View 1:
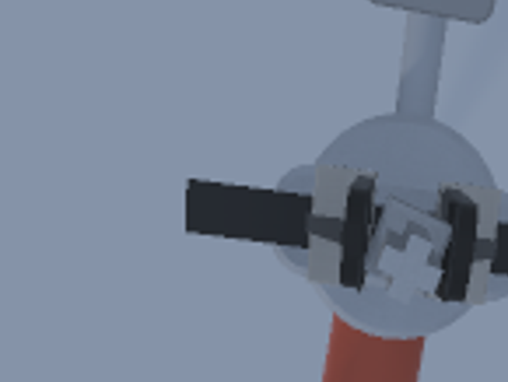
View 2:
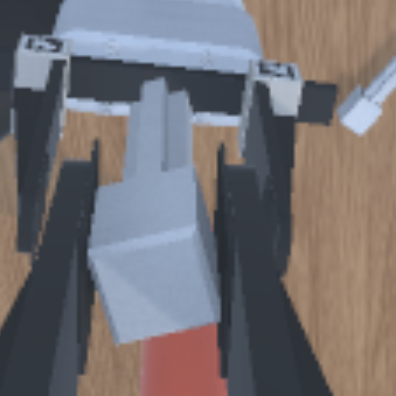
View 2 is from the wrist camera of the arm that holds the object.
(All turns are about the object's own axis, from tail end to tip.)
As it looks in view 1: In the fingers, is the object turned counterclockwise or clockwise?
Clockwise
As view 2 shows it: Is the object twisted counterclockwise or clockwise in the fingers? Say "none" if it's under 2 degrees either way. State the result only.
Counterclockwise
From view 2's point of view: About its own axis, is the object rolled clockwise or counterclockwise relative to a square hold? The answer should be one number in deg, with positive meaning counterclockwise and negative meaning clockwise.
16
